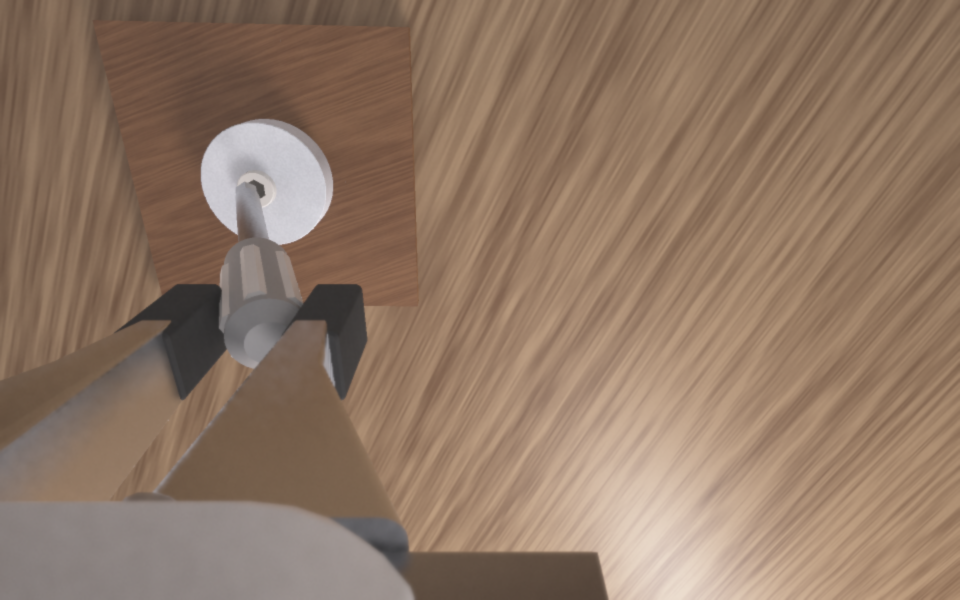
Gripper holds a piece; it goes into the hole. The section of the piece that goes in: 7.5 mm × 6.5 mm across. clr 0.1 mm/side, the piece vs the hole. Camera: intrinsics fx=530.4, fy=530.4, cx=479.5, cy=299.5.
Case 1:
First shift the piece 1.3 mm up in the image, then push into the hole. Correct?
No. That move goes the wrong way. Swing the piece's tail end 22 degrees left, pivoting on its tip. Move the piece 1.3 mm down in the image. Then push it straight in.

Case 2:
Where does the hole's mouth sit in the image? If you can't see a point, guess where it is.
(255, 190)

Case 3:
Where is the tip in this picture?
(246, 191)

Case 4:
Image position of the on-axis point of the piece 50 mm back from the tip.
(253, 236)

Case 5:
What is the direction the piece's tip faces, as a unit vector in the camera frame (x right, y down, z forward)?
[-0.40, -0.40, 0.82]

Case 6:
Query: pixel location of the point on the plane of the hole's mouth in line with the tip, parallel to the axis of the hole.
(255, 186)
